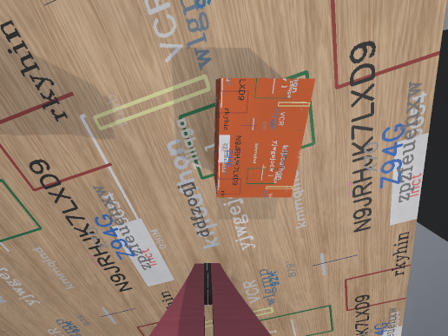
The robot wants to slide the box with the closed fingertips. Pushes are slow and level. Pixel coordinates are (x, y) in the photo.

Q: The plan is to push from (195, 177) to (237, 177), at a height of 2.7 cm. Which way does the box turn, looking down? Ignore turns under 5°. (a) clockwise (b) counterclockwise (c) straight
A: b
